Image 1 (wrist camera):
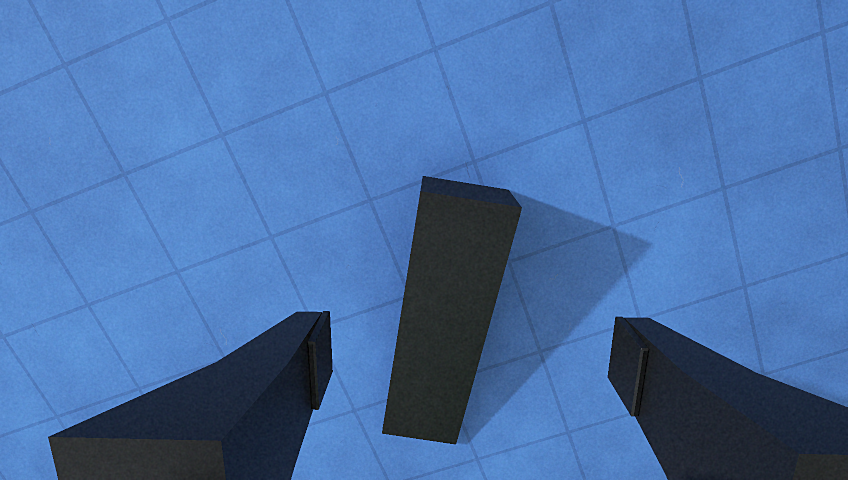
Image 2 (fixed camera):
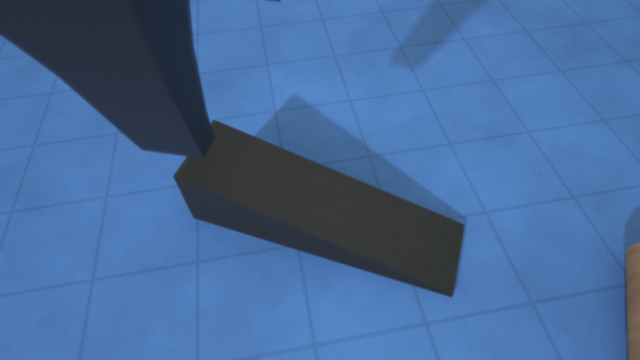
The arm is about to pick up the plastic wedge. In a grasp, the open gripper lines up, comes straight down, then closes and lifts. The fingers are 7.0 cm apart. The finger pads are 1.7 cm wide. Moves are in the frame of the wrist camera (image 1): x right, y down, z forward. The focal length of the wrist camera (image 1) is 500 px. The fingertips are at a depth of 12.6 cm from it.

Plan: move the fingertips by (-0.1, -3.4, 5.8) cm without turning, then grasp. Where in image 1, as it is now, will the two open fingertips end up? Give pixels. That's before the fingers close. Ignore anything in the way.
(359, 217) and (549, 220)

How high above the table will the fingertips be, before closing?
1.6 cm

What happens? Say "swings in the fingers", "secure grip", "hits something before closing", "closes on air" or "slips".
secure grip
